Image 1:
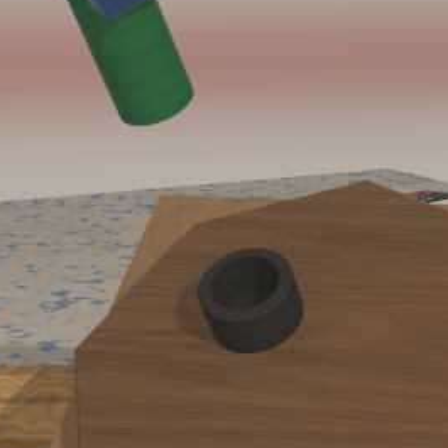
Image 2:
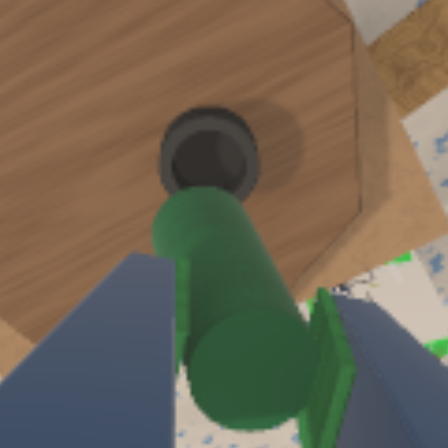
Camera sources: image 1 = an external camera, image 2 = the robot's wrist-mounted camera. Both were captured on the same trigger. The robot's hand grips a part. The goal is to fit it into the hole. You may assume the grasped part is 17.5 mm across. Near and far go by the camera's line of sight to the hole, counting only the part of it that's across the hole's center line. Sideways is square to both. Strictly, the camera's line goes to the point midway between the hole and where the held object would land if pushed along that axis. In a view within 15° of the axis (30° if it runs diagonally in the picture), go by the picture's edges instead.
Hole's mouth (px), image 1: (244, 282)
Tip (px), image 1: (156, 102)
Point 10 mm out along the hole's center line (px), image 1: (235, 256)
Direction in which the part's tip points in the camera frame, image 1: [0.21, 0.78, 0.59]
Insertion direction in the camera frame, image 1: [0.12, 0.72, 0.69]
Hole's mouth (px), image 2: (209, 166)
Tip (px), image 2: (200, 233)
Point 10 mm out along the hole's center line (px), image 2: (209, 177)
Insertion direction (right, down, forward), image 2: [-0.01, -0.25, 0.97]
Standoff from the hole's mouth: 70.0 mm
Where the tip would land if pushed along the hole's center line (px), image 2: (200, 140)
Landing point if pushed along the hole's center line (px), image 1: (233, 303)
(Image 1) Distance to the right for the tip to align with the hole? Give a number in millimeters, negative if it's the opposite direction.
+4.5
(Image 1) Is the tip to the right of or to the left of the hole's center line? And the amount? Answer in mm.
4.5 mm left
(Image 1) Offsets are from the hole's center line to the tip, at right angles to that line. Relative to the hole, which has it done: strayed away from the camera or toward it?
toward
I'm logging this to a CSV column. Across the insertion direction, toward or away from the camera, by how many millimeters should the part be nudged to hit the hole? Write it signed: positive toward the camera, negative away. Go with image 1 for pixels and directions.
-5.3
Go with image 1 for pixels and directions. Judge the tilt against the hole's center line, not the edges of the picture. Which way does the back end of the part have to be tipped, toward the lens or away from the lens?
Toward the lens
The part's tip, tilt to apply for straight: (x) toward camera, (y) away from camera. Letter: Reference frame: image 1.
y
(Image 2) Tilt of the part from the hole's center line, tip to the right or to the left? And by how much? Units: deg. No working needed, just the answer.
8° left
